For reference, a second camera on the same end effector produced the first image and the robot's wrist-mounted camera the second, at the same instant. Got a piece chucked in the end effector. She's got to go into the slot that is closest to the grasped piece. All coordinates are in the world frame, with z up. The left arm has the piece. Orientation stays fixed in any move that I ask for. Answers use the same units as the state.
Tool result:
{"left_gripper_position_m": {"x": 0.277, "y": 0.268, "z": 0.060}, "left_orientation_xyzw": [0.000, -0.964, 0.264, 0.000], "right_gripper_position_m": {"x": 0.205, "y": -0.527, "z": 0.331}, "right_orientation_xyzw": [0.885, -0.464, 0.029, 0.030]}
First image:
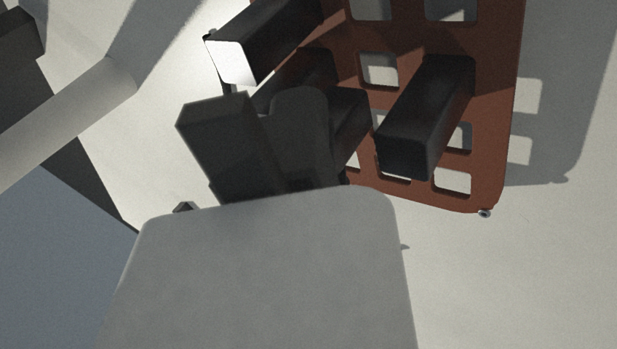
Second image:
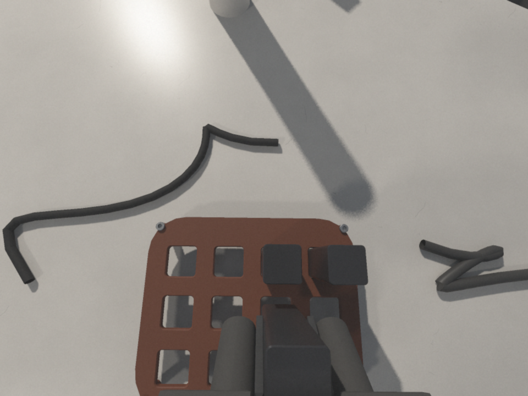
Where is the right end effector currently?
{"x": 0.205, "y": -0.527, "z": 0.331}
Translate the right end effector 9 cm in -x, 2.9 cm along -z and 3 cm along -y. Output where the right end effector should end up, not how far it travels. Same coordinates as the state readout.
{"x": 0.115, "y": -0.557, "z": 0.302}
